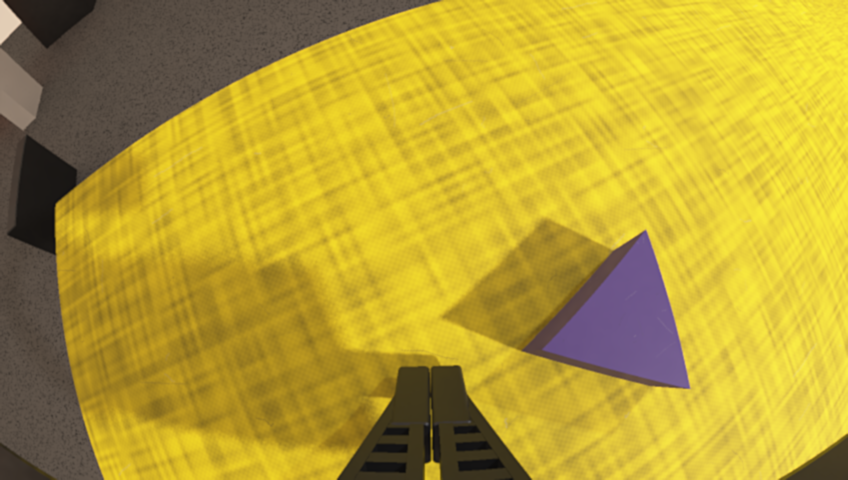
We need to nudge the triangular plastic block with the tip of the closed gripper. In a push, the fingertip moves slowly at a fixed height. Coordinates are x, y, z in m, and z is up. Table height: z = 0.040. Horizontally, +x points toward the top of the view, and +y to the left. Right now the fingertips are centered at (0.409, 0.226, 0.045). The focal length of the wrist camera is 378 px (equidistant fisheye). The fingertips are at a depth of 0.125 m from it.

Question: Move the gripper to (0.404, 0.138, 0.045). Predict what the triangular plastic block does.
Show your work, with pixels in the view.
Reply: The push goes from (430, 383) to (655, 380).
In the view, it goes mostly right.
The center of mass is at (615, 326). Projected to the push's height, it's at (604, 328).
The push's line passes below the center of mass.
Pushing right, below the center of mass, turns it counterclockwise.
Answer: It slides, and turns counterclockwise by about 15° (seen from above).

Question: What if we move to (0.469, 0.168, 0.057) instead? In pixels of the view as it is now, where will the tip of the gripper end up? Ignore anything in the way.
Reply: (586, 210)
